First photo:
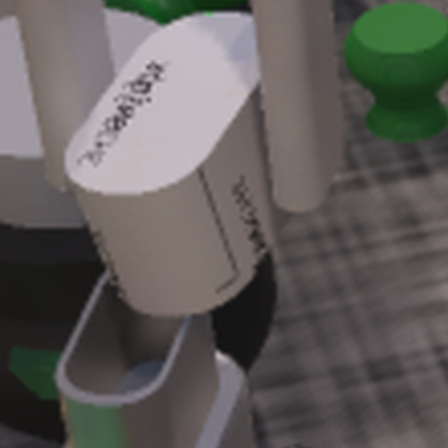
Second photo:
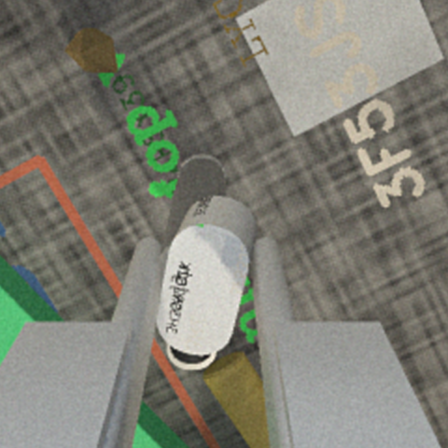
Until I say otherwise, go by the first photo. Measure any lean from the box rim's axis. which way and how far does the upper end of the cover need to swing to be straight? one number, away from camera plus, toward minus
+2°

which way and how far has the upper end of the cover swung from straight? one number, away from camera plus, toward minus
-2°

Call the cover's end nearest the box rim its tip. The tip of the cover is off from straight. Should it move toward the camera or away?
toward

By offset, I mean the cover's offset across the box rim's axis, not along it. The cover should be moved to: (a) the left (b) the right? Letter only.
a

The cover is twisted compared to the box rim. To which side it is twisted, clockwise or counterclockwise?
Clockwise

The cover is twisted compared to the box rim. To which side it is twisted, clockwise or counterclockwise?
Clockwise

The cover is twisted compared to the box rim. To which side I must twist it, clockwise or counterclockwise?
Counterclockwise

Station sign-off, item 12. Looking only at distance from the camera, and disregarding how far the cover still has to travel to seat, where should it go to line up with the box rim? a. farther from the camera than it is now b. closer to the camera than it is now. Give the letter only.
b

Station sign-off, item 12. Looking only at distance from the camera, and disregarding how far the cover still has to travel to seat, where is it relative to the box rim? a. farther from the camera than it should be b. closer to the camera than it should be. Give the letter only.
a

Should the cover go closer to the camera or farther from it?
Closer

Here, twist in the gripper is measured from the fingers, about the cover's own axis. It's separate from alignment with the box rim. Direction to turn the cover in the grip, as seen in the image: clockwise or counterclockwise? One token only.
counterclockwise

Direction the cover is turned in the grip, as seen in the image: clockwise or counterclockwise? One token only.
clockwise

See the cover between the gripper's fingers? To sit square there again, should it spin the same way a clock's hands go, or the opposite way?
It should spin the opposite way to a clock's hands, by 12°.

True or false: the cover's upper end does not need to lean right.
false

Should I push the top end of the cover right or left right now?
Right

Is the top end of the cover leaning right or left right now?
Left
